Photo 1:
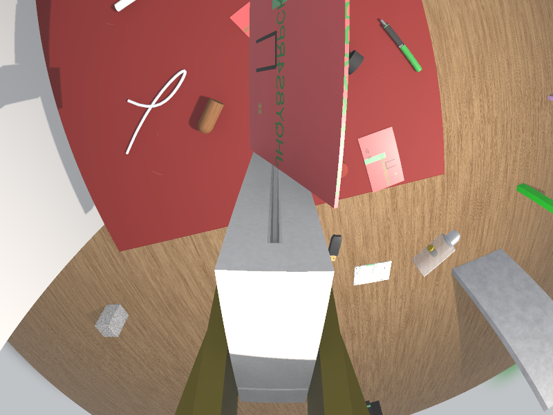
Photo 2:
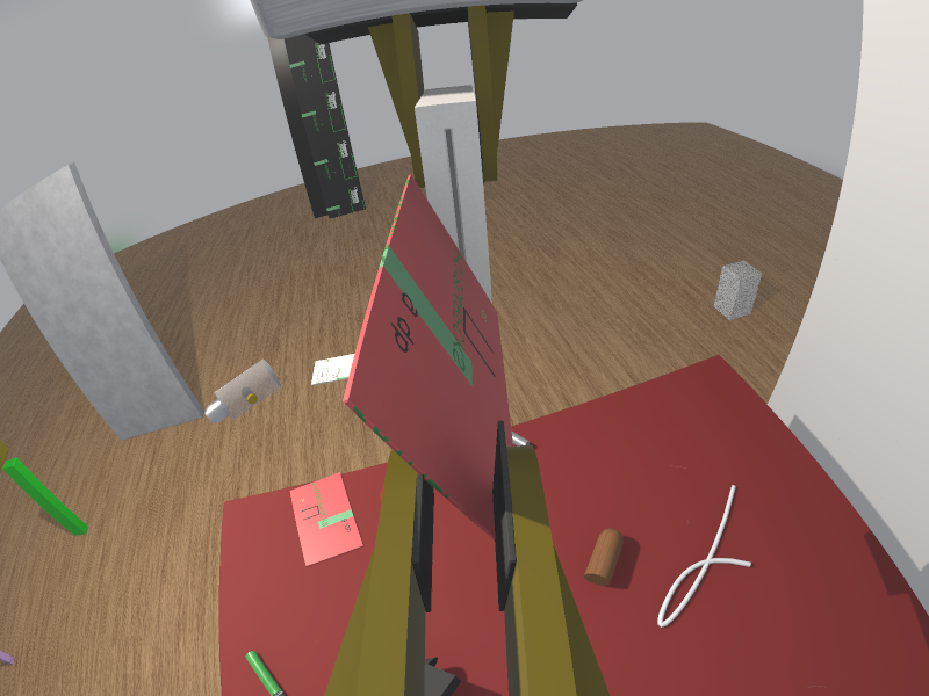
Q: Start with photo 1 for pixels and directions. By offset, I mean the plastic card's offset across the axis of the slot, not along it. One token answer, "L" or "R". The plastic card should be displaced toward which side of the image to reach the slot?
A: L
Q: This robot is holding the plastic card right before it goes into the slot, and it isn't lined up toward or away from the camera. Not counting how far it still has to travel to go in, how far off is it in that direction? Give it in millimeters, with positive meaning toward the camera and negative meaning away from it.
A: -9.3 mm
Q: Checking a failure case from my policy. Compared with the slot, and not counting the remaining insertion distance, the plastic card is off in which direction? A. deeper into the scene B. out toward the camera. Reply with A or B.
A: A
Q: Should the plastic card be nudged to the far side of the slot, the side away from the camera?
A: No
